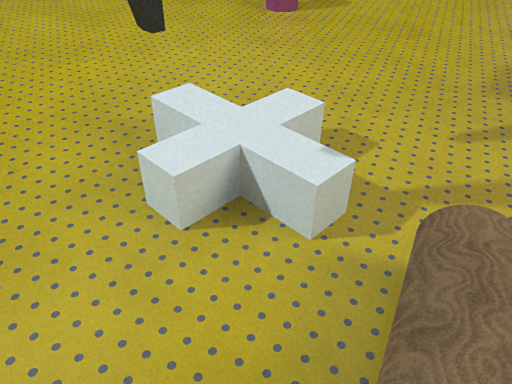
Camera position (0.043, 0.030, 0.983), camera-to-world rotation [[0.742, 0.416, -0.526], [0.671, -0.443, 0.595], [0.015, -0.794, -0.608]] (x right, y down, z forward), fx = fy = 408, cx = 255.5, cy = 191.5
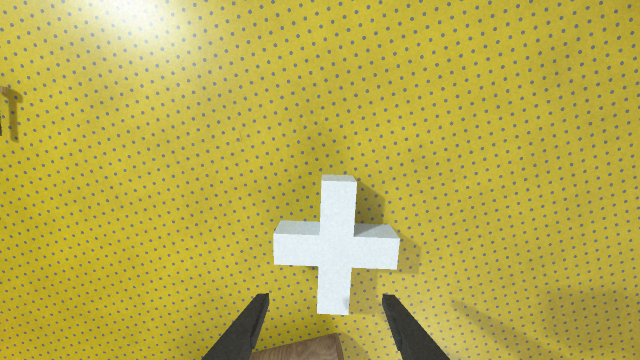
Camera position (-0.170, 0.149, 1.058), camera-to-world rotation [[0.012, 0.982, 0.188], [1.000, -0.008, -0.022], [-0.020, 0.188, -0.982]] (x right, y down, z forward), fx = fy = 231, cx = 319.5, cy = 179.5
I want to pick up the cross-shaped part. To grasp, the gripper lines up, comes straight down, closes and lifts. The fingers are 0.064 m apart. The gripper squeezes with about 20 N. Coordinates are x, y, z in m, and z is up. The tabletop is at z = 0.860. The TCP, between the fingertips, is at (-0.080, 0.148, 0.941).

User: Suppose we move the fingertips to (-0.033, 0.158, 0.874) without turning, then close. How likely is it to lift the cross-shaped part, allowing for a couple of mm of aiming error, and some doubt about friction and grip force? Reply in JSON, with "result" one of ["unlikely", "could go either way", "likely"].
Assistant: {"result": "likely"}

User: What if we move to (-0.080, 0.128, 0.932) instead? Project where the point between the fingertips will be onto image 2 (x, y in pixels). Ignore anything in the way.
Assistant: (292, 287)

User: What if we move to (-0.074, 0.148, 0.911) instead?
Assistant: (325, 275)
